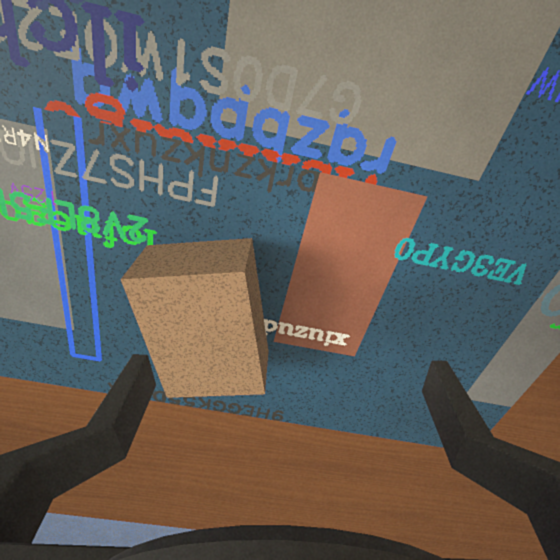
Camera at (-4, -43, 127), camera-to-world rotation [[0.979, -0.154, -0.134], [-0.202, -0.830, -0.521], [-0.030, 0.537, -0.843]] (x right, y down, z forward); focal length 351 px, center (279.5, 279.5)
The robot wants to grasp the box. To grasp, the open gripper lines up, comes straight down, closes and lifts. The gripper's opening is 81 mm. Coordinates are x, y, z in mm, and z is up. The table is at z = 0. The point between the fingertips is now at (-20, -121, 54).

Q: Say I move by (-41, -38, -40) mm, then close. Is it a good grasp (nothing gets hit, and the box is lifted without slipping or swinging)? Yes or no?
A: Yes

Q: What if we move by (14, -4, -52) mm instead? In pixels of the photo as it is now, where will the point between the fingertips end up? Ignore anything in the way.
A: (324, 283)

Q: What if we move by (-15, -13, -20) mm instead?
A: (254, 361)

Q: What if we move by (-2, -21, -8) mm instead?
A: (293, 398)

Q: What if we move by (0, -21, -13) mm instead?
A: (298, 386)

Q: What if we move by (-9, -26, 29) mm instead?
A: (271, 524)

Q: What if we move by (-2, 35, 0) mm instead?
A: (253, 275)

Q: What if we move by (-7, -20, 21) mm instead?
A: (277, 484)
